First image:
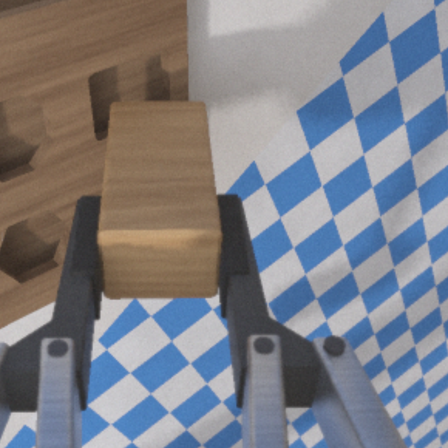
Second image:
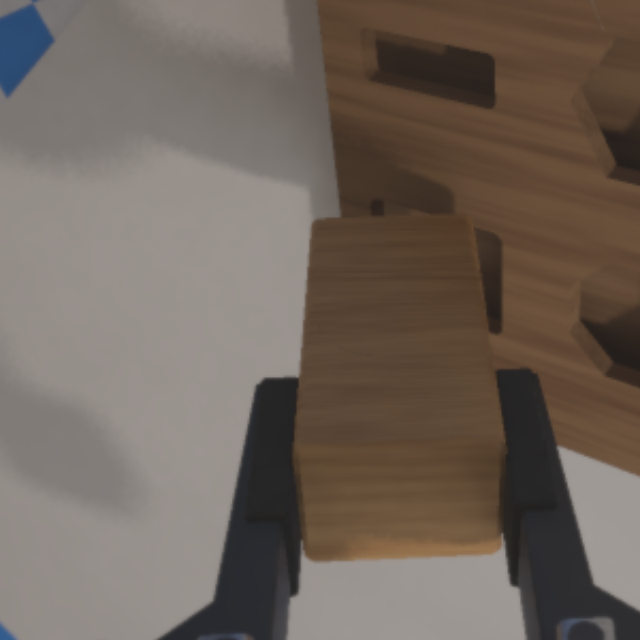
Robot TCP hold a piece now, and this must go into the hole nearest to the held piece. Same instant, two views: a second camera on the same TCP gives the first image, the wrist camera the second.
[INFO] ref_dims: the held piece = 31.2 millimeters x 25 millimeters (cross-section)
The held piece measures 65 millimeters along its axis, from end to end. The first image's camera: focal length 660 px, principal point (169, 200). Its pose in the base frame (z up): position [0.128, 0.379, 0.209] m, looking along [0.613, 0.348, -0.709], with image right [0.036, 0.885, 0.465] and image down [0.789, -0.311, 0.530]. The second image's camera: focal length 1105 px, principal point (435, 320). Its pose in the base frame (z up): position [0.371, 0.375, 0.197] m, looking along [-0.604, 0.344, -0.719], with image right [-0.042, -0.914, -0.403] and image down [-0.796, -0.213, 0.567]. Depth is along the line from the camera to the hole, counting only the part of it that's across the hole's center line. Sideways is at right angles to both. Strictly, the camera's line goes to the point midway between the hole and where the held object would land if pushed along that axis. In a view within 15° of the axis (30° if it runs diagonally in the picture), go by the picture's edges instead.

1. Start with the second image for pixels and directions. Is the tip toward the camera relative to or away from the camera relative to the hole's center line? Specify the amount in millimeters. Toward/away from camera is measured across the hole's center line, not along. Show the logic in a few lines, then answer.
The second image: tip at (393, 267), hole at (436, 267)
The first image: tip at (158, 132), hole at (131, 95)
Let g be the gap along the axis, d the offset away from the second image's camera, and s the offset downward in the second image
s ≈ -5.9 mm
In the second image it looks 6.3 mm out along the axis: 0.73 g + 0.69 d + 0.01 s = 6.3
In the first image it looks 5.1 mm across the axis (down is positive): -0.99 d + 0.12 s = 5.1
Solving: g = 14.3 mm, d = -5.9 mm
Final answer: Toward, 5.9 mm

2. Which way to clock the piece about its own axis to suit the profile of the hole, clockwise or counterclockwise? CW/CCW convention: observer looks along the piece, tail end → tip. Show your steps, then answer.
Across its tip, its midline runs from (319, 270) to (467, 265)
Matched to the hole, that would run from (319, 272) to (467, 263)
So it's rolled about 2° clockwise
Final answer: Counterclockwise

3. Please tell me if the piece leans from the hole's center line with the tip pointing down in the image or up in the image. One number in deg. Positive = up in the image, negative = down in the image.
25

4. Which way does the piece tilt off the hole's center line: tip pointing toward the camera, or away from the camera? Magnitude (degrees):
Away, 25°
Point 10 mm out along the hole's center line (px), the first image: (148, 106)
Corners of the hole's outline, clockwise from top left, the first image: (87, 75), (168, 47), (170, 112), (95, 142)
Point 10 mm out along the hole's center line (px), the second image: (410, 291)
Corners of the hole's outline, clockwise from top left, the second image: (369, 196), (502, 235), (502, 337), (378, 295)
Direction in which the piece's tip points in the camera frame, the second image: [-0.05, -0.59, 0.81]
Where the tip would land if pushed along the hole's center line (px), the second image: (431, 233)
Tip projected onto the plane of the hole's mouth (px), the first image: (135, 115)

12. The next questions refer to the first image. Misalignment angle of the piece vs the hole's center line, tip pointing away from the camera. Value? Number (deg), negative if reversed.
24
